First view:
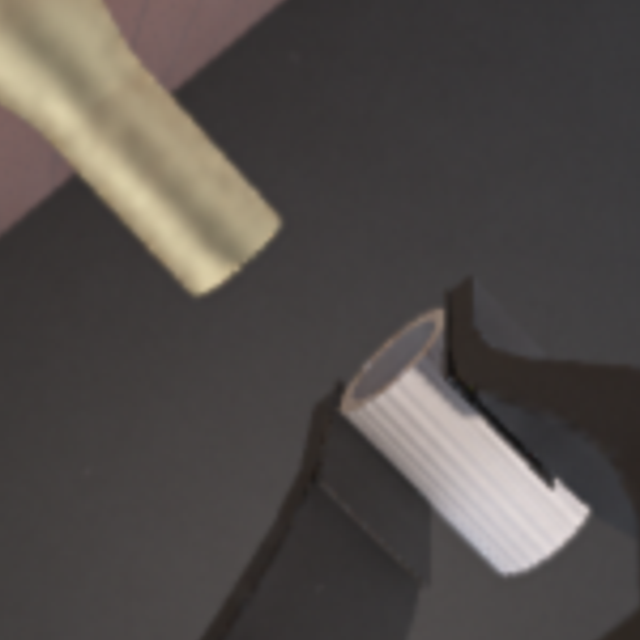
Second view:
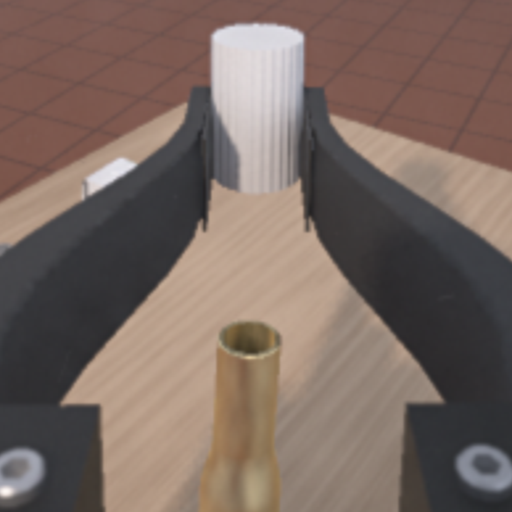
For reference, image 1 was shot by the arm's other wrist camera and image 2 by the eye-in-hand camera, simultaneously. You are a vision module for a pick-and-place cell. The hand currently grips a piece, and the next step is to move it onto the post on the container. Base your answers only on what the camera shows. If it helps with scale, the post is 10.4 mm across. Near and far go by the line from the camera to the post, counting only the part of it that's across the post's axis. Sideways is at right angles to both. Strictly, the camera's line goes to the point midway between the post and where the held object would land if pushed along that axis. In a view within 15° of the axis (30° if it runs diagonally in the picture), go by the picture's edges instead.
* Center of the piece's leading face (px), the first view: (393,359)
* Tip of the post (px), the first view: (237,258)
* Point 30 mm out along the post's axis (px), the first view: (444,484)
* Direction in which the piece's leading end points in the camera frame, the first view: [-0.66, -0.72, -0.21]
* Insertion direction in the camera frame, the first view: [-0.62, -0.74, -0.25]
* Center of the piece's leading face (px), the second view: (256,173)
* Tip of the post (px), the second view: (249,337)
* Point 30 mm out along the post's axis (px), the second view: (260,165)
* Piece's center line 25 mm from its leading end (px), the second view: (258,36)
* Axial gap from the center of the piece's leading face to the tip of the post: 21.7 mm
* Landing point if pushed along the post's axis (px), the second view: (249,285)
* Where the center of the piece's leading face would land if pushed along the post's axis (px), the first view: (258,208)

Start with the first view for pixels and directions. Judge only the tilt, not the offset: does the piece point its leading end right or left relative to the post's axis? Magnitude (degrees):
Left, 2 degrees

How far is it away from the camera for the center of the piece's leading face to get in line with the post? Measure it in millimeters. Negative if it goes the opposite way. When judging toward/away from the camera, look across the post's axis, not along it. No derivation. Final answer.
-15.1

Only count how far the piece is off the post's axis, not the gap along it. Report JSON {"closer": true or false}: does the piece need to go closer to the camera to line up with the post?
{"closer": true}

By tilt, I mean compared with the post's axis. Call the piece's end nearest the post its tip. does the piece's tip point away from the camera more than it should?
yes

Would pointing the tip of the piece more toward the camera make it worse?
No
